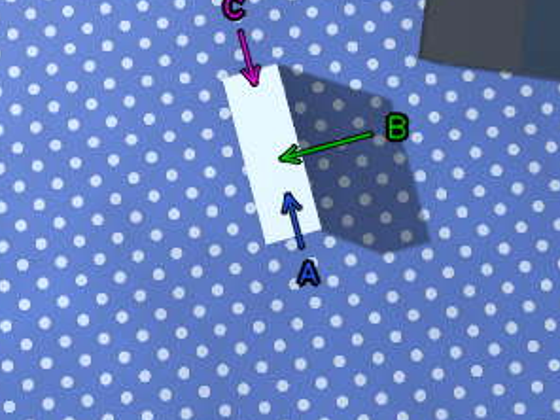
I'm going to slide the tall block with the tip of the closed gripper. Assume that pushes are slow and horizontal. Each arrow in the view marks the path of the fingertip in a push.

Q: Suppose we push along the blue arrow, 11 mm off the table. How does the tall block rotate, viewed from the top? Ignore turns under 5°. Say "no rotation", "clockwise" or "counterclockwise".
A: no rotation
